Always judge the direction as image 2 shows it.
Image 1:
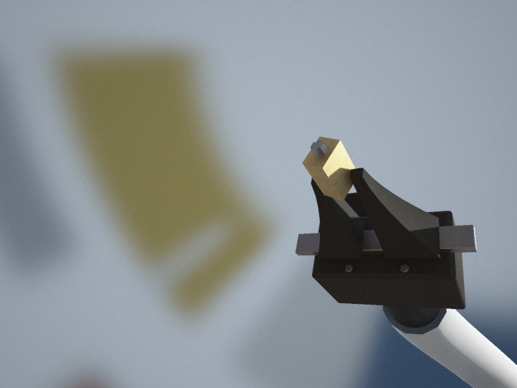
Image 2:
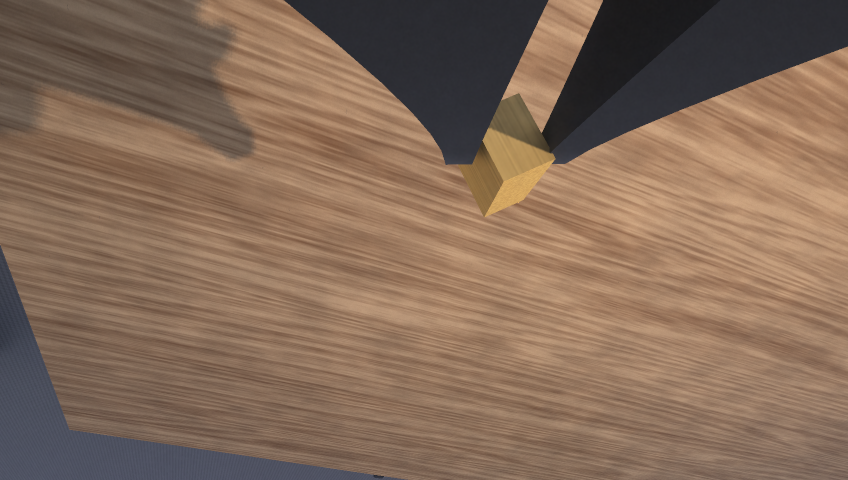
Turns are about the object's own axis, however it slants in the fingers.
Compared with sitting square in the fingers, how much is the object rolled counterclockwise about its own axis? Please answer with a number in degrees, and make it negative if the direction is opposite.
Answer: 24.2

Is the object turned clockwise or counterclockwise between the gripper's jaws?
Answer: Counterclockwise

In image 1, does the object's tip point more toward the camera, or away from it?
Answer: Toward
